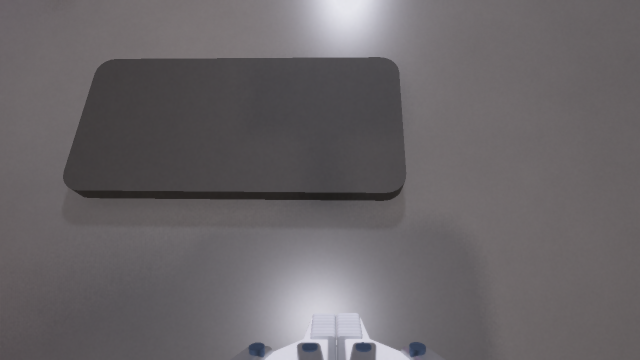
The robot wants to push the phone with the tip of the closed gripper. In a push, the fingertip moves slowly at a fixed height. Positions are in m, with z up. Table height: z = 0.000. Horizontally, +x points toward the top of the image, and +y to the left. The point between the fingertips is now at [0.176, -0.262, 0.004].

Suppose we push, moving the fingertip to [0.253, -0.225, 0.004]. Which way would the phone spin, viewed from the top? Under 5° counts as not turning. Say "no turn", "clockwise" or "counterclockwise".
no turn

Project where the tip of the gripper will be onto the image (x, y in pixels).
[247, 145]

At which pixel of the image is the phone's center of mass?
[240, 124]
